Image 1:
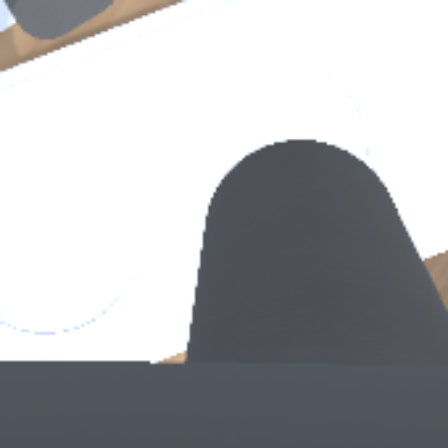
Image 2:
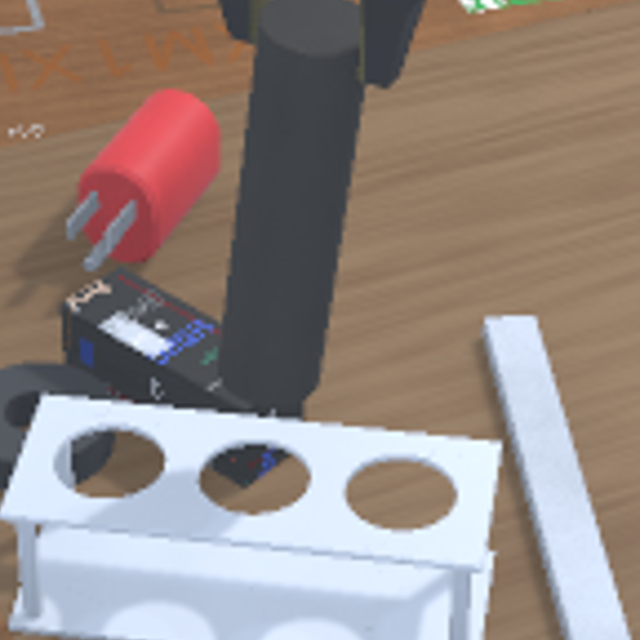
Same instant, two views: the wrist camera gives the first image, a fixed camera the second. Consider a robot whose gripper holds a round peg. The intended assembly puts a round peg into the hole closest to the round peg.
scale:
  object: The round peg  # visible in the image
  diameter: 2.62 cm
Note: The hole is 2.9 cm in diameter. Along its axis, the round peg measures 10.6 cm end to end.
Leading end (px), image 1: [301, 235]
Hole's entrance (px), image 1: [274, 153]
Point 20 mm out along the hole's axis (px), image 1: [292, 172]
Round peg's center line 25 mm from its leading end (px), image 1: [308, 279]
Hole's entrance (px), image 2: [254, 476]
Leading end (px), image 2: [268, 371]
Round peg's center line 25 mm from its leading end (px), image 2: [279, 296]
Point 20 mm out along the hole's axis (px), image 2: [253, 417]
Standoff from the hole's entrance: 2.99 cm
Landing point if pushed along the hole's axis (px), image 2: [269, 460]
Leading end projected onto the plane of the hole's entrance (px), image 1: [273, 198]
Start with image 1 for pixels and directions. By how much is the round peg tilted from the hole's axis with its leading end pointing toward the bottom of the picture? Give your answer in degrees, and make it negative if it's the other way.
-1
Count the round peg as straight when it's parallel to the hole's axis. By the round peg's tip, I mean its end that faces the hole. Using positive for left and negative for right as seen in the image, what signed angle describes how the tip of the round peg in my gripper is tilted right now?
-6°
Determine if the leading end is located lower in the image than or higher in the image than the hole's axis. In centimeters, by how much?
Lower, 0.71 cm
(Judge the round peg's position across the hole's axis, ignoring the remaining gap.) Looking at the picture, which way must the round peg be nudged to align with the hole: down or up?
Up
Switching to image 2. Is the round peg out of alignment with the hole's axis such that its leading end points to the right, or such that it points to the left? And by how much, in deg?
Left, 6 deg
